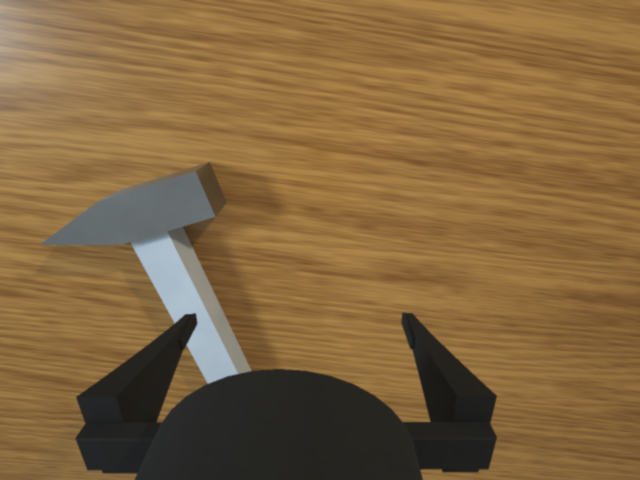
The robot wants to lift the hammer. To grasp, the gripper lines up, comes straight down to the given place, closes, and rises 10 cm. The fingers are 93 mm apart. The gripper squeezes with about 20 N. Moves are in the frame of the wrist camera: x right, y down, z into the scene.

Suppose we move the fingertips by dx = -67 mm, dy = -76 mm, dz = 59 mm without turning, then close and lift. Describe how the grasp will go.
It slips out as the fingers close.

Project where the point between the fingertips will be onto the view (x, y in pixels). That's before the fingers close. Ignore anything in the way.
[197, 173]

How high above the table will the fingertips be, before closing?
24 mm

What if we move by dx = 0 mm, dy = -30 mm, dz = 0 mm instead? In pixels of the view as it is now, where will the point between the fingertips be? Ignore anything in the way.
[299, 251]

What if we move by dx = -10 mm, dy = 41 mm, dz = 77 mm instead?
[291, 355]
